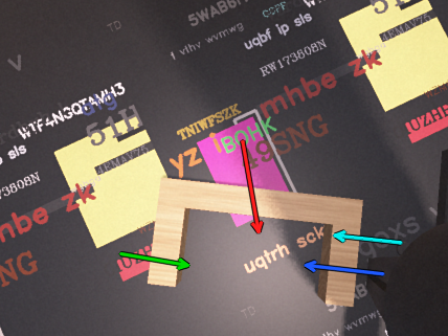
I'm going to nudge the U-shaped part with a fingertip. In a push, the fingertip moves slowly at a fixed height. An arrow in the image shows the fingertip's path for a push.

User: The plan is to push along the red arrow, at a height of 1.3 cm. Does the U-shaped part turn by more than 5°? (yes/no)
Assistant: no
